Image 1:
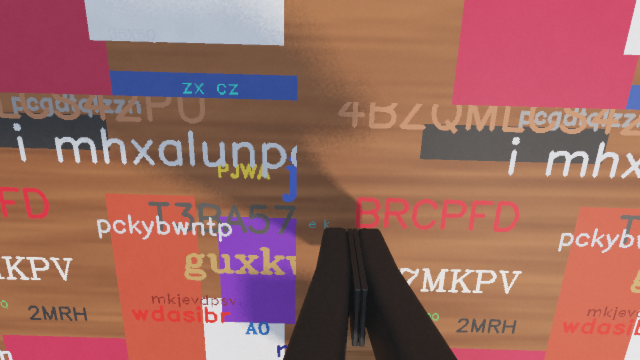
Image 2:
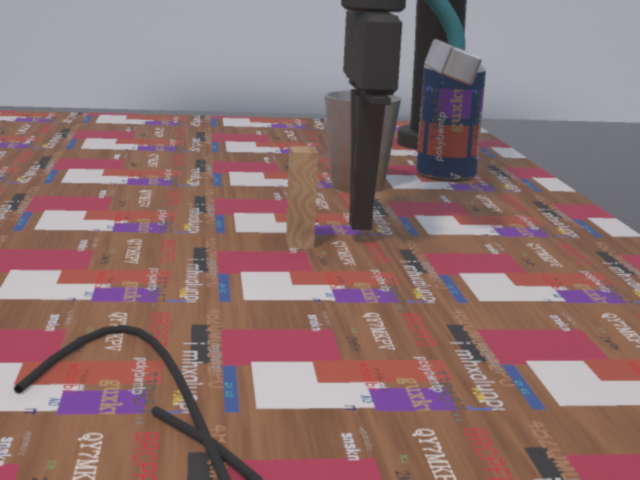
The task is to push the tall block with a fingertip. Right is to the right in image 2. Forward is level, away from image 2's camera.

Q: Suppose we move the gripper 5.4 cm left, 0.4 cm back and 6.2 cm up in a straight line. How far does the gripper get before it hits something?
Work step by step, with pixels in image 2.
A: Path of the gripper's tip: (360, 226) to (298, 151)
Height above the table: 1.3 cm to 7.5 cm
After 5.0 cm, a finger hits the tall block at (315, 149).
Answer: About 5.0 cm
